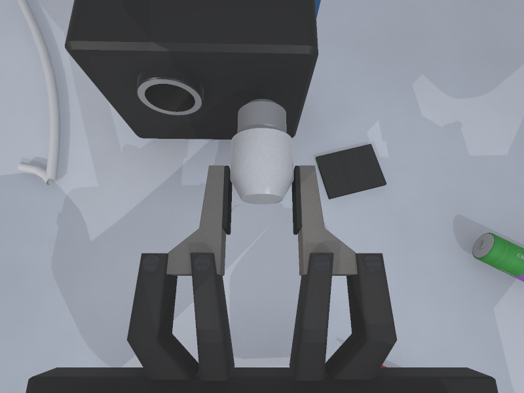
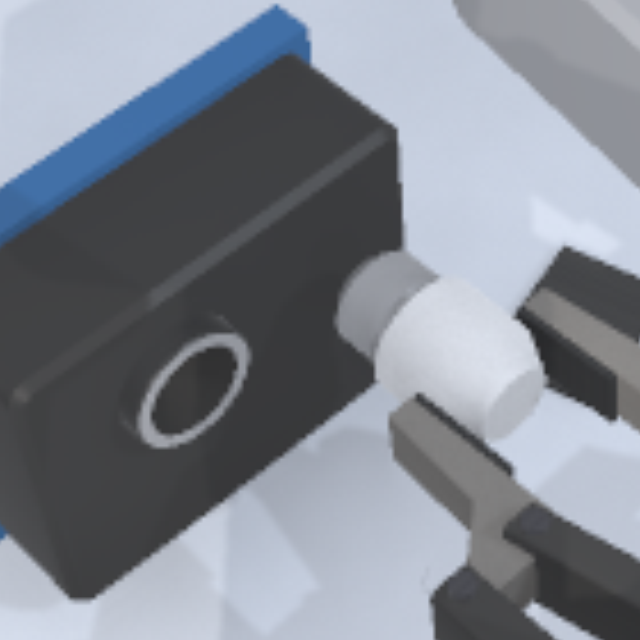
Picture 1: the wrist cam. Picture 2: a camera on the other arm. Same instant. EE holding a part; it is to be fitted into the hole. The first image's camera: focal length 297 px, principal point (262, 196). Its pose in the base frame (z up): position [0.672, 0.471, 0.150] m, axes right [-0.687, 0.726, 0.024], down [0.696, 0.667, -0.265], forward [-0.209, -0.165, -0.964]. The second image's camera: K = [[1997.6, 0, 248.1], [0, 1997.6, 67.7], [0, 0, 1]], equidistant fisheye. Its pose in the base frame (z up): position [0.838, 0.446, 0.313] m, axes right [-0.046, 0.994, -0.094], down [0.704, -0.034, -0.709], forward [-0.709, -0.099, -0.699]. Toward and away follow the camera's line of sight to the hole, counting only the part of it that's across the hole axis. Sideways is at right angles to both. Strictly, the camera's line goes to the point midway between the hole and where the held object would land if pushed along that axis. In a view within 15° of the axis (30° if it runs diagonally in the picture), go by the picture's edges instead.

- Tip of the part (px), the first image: (262, 108)
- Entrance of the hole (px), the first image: (170, 98)
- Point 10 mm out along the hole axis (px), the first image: (168, 122)
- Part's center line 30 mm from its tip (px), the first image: (261, 184)
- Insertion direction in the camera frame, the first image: [0.00, -0.96, 0.26]
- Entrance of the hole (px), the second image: (194, 390)
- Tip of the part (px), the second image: (365, 286)
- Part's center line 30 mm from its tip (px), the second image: (491, 387)
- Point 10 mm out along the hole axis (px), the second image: (234, 426)
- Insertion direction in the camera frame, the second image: [-0.65, -0.49, 0.58]
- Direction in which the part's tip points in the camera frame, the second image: [-0.65, -0.49, 0.58]
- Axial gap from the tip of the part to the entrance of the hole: 3.8 mm
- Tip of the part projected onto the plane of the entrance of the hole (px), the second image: (350, 274)
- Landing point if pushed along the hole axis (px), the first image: (262, 99)
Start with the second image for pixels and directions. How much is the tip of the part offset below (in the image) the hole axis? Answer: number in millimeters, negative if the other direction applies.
-31.6
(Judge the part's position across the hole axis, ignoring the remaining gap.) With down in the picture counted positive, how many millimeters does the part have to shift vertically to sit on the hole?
31.6 mm
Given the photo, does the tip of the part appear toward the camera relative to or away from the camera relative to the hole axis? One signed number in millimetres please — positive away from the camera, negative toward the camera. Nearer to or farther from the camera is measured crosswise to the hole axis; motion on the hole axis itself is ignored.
13.8
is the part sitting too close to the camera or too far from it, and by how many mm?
too far from the camera, 13.8 mm
